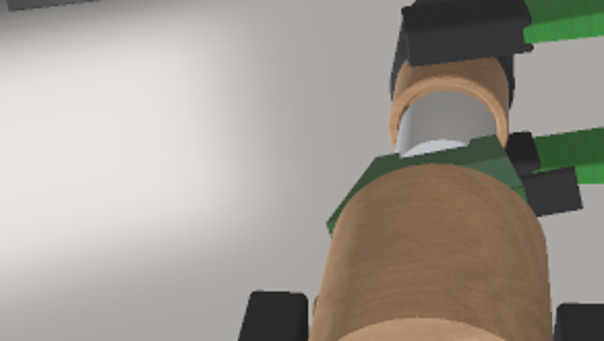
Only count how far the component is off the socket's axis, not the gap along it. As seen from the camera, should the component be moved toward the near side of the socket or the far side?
far
